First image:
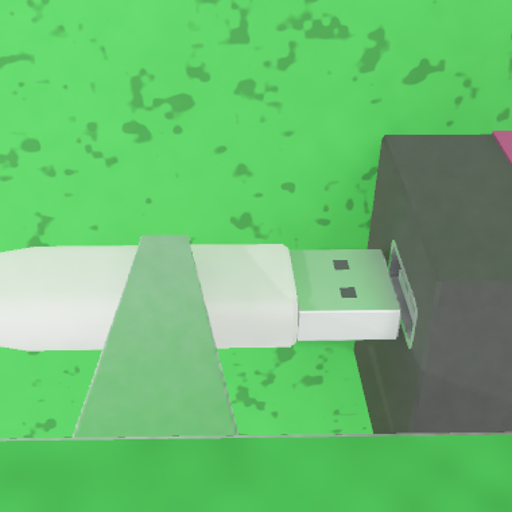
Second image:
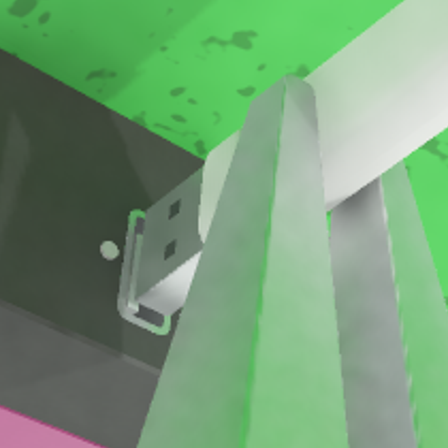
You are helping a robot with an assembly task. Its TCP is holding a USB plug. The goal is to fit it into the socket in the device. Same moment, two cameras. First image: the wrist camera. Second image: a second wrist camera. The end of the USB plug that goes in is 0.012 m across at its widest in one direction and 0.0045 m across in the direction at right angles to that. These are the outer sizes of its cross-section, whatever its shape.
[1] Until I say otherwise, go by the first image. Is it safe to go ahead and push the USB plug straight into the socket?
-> Yes. It's lined up and straight, so push it straight in.
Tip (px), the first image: (389, 292)
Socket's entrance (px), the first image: (401, 292)
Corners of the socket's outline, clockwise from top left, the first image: (393, 244), (416, 310), (410, 344), (388, 276)
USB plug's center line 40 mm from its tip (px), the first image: (56, 296)
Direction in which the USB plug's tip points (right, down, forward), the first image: [1.00, -0.01, 0.04]
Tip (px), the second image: (156, 262)
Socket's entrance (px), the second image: (149, 271)
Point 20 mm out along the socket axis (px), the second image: (271, 179)
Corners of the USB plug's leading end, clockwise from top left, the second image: (144, 209), (177, 226), (167, 318), (132, 302)
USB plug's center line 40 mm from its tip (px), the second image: (417, 68)
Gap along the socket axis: 1 mm
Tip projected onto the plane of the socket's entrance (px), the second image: (148, 268)
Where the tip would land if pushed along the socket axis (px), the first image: (401, 292)
